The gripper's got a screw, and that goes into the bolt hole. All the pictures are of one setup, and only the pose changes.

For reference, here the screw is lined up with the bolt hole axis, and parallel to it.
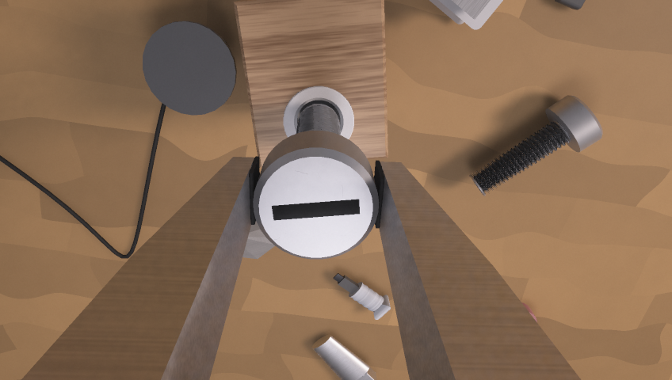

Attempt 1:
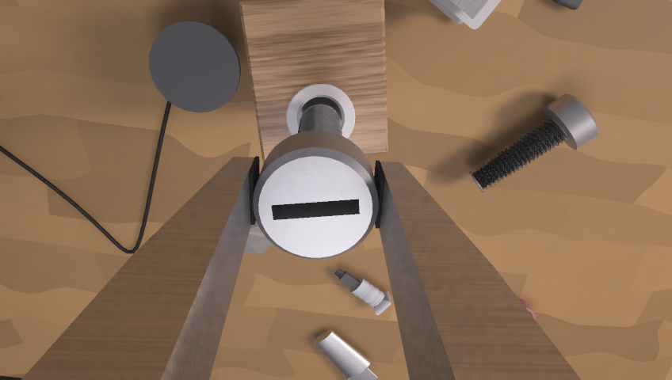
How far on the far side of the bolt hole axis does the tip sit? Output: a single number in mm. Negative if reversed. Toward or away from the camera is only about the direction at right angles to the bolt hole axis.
0.0
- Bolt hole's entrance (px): [320, 118]
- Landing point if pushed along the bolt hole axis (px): [320, 118]

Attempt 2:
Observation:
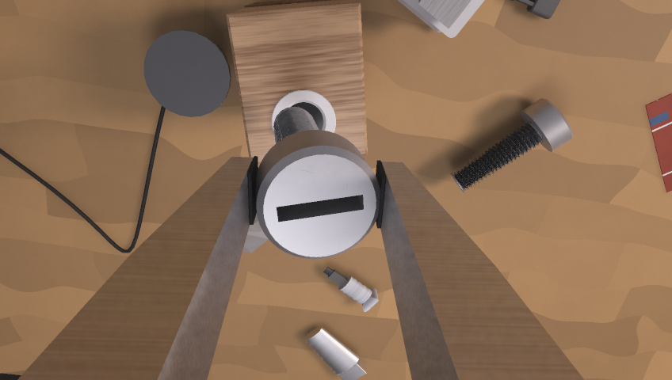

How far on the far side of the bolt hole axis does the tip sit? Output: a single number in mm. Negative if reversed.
-4.2
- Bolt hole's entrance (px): [303, 122]
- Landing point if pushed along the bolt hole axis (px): [296, 113]

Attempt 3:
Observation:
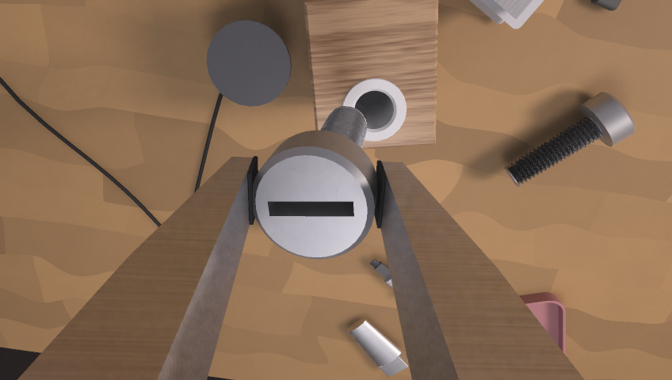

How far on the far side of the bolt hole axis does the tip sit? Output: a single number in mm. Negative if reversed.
-2.2
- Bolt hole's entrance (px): [374, 110]
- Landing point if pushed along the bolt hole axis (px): [346, 110]

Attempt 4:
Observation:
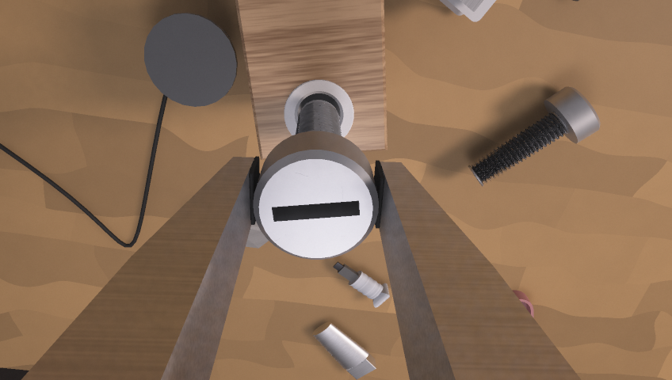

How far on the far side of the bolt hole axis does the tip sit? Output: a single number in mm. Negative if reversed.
0.0
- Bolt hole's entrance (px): [319, 115]
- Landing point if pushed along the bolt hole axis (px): [319, 115]

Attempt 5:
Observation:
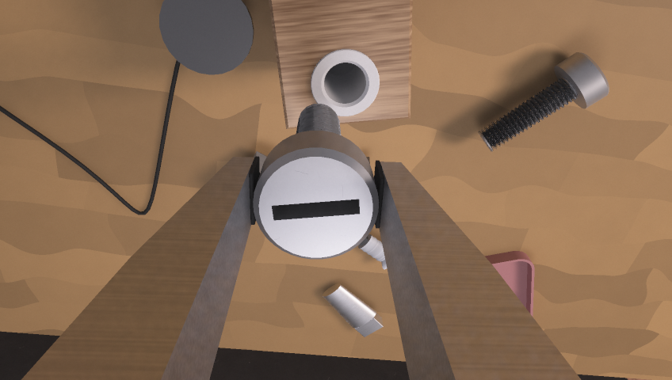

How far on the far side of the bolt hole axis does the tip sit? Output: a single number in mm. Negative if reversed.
11.4
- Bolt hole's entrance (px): [345, 84]
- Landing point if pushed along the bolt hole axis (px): [318, 109]

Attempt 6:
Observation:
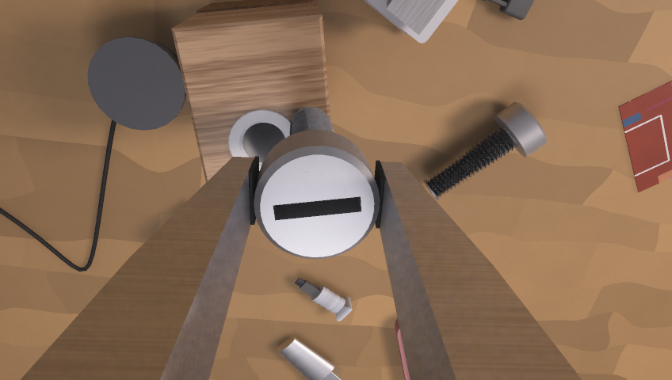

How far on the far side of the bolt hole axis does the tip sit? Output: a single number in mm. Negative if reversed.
-10.1
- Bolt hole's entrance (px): [264, 144]
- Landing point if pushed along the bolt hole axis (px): [310, 126]

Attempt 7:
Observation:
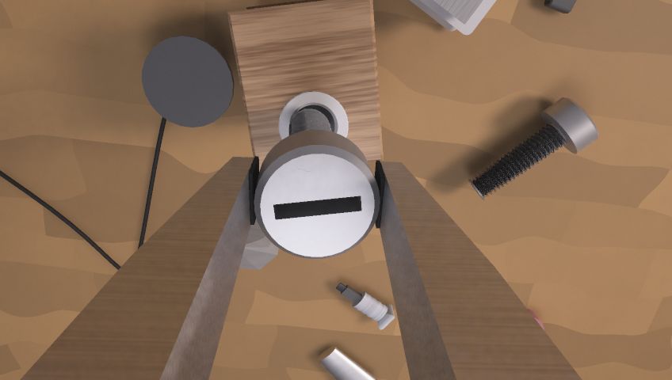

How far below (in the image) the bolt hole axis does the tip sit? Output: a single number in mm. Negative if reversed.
-0.5
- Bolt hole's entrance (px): [313, 126]
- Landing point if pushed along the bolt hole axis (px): [309, 125]
